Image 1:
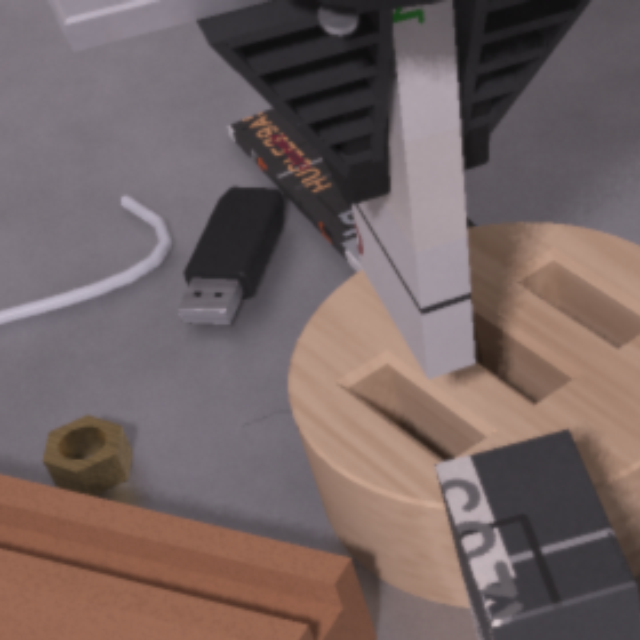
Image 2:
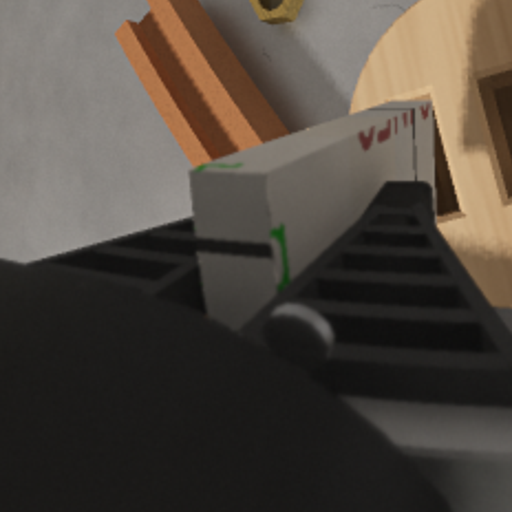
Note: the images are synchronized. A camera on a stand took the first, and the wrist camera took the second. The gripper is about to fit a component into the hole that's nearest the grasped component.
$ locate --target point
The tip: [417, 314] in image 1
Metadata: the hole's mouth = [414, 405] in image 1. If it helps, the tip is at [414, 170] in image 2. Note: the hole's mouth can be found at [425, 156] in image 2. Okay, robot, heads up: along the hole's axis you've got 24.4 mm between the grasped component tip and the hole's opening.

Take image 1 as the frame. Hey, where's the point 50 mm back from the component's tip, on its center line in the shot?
[395, 107]

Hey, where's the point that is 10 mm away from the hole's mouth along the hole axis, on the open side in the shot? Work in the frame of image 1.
[405, 369]

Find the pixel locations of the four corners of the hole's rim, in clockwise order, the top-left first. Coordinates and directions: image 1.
[345, 381], [385, 357], [485, 430], [445, 457]

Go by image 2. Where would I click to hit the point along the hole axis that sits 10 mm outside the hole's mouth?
[414, 156]

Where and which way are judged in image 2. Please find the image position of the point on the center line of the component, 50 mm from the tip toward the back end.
[340, 232]

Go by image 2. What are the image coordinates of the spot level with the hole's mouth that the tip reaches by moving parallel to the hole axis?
[439, 168]

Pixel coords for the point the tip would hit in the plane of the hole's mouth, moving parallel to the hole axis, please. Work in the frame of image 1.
[439, 407]

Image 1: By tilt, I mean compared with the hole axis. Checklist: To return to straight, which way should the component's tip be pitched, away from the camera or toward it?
The tip should be pitched 9° toward the camera.

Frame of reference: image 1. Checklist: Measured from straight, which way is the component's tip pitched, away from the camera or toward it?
The tip is pitched 9° away from the camera.

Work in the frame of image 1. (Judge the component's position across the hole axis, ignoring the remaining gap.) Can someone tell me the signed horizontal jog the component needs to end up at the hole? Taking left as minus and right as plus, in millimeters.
-5 mm

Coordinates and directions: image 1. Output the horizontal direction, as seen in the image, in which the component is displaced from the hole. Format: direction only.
right

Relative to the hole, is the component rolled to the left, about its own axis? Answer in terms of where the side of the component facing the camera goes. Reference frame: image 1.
yes

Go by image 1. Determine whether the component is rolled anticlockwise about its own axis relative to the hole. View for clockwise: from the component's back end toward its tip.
no

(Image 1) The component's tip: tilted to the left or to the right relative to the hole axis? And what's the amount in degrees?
left, 5 degrees

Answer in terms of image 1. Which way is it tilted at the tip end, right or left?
left
